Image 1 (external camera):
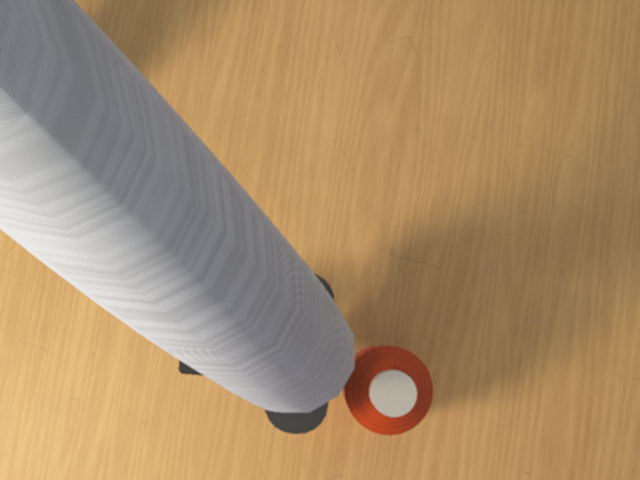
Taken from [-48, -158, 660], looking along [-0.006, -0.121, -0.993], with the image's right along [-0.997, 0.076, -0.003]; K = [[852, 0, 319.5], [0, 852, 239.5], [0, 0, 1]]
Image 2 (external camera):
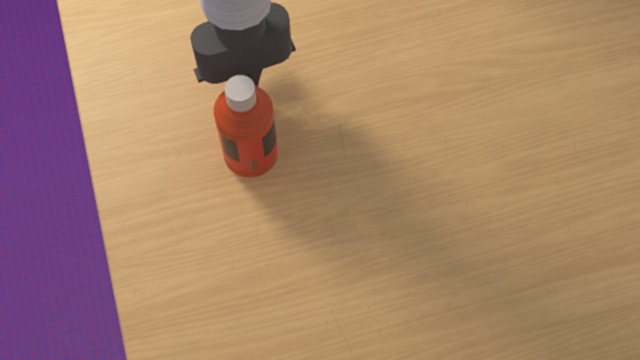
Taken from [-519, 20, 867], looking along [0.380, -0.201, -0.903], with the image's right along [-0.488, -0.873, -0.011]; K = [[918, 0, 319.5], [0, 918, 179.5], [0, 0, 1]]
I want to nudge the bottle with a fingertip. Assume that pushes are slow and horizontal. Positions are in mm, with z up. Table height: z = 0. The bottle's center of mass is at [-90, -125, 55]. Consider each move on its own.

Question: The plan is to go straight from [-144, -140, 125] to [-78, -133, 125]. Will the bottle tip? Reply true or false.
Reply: true

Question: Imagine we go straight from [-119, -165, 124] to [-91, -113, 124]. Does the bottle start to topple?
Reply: Yes.
